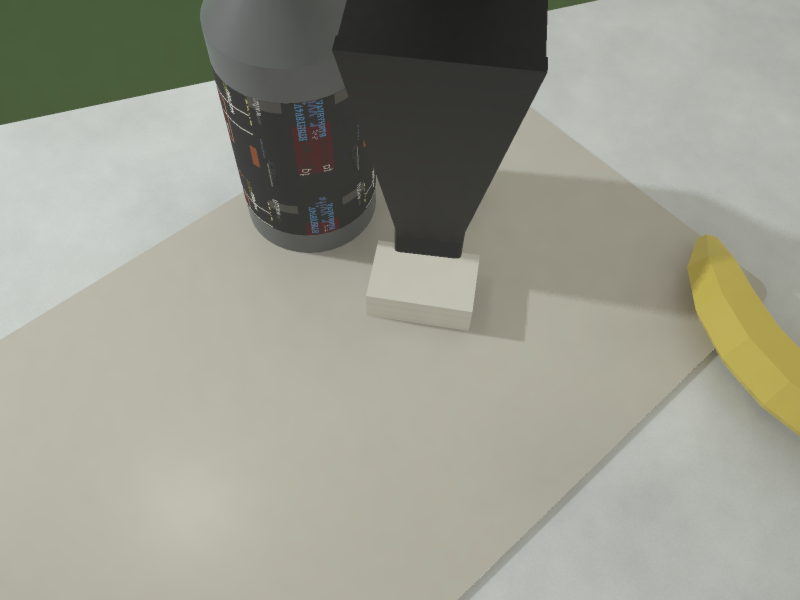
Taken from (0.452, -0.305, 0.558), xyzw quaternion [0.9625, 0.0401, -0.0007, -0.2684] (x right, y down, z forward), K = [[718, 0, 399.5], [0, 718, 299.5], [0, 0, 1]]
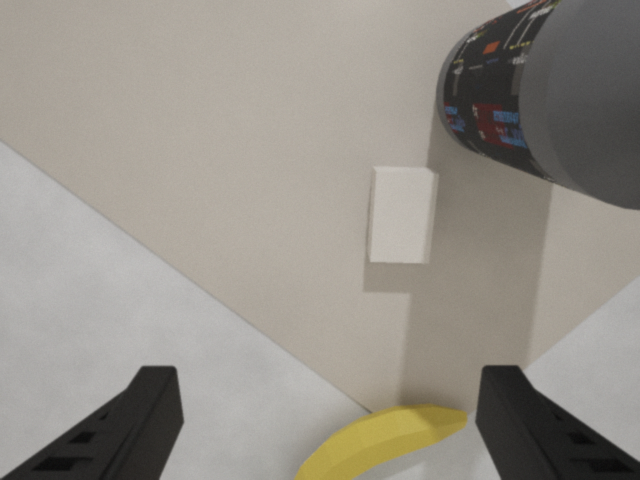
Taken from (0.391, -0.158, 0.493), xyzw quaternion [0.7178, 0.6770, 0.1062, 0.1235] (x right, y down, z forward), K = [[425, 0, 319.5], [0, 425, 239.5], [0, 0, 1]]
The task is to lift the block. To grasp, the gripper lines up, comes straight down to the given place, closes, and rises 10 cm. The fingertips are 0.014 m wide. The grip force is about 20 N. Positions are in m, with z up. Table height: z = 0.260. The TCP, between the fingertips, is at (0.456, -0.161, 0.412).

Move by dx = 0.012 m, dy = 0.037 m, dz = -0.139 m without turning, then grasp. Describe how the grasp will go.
It's held firmly, and lifts cleanly.

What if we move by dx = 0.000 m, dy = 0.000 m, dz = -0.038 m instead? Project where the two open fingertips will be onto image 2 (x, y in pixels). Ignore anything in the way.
(220, 314) and (436, 313)

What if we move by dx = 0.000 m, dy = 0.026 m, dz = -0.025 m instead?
(301, 331) and (541, 331)

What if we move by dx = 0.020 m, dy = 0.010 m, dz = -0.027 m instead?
(252, 390) and (476, 390)

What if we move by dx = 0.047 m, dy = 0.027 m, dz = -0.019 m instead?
(315, 476) and (538, 477)

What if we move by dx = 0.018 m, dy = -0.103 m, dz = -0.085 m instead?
(21, 310) and (174, 310)

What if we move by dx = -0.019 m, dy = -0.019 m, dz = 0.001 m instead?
(81, 329) and (395, 328)
